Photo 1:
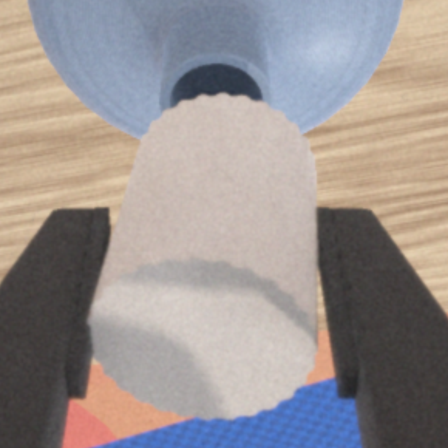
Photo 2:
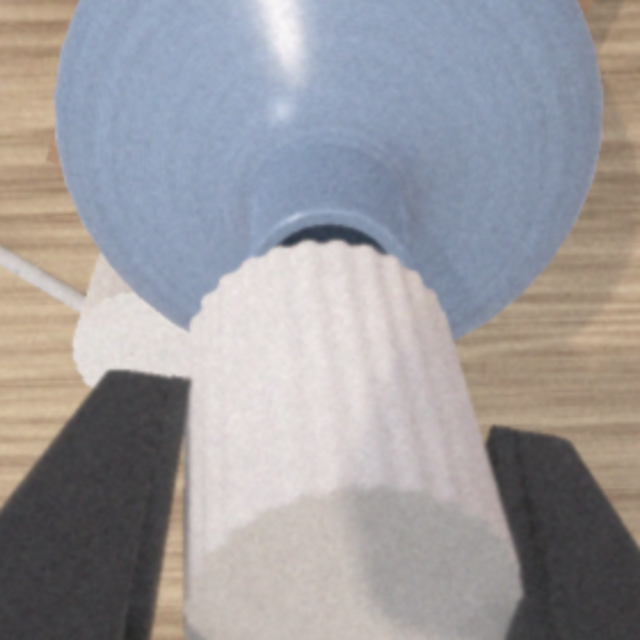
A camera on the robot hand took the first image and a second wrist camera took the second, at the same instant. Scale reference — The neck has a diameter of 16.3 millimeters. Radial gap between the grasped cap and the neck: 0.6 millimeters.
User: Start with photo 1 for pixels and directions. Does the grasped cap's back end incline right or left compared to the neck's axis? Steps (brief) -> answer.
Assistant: Leading end at (225, 171)
30 mm back along its center line: (201, 344)
If it were straight, that would be at (229, 350)
The difference has a component of 28.0 px left
At about 9.86 px/mm, that's 28.0 / 9.86 = 2.8 mm
Its back end leans asin(2.8 / 30) = 5° that way, so its leading end points right
So: left

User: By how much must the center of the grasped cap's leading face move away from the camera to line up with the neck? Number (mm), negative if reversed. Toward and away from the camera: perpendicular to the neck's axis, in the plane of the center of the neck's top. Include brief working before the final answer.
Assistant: Photo 1: leading end at (225, 171), neck at (216, 104)
Photo 2: leading end at (318, 355), neck at (328, 284)
Let g be the gap along the axis, d the offset away from photo 1's camera, and s the offset to the right in photo 1
s ≈ 1.1 mm
In photo 1 it looks 8.7 mm out along the axis: 0.54 g + 0.84 d - 0.01 s = 8.7
In photo 2 it looks 6.2 mm out along the axis: 0.51 g - 0.85 d - 0.14 s = 6.2
Solving: g = 14.4 mm, d = 1.1 mm
So: -1.1
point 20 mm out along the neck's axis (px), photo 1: (216, 191)
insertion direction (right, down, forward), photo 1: [0.00, -0.59, 0.81]
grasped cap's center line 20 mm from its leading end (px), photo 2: (340, 512)
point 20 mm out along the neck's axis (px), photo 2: (328, 405)
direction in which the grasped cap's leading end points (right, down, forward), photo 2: [-0.10, -0.57, 0.82]
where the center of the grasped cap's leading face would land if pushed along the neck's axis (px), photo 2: (319, 272)
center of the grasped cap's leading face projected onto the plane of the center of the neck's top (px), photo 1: (224, 110)

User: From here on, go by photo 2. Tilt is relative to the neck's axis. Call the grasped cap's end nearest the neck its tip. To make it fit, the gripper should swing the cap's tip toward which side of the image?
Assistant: Right

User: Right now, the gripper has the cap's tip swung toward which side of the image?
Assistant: Left
